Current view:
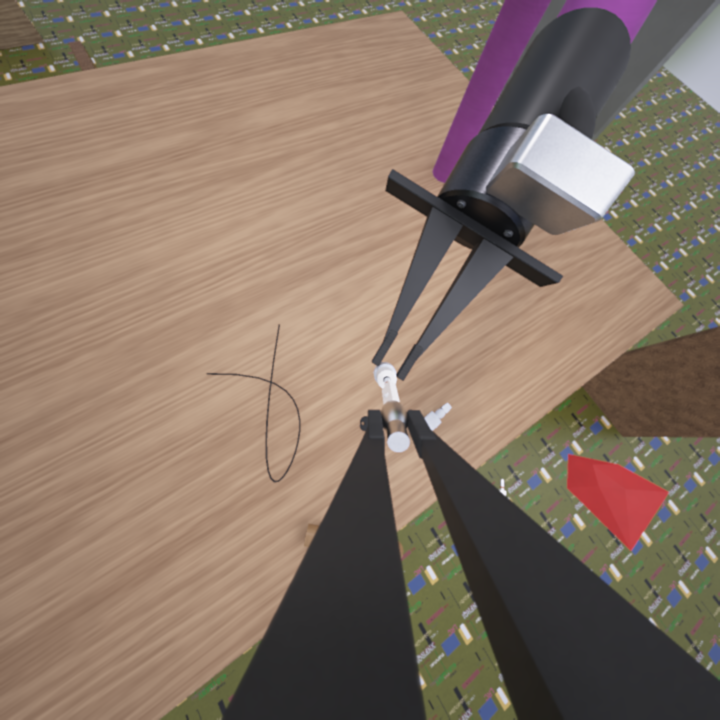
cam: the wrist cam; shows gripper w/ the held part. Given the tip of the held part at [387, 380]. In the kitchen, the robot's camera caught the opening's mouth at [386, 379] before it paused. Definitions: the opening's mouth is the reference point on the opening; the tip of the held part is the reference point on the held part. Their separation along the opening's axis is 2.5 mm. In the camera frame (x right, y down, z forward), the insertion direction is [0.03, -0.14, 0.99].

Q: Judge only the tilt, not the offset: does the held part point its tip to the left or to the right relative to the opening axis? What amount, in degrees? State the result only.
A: 2 degrees right
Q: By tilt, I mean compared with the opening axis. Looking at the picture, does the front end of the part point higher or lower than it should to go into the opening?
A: higher
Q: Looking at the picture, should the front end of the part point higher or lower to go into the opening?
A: lower
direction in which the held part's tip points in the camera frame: [0.06, -0.20, 0.98]
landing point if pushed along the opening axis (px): [387, 379]
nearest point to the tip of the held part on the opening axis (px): [387, 380]
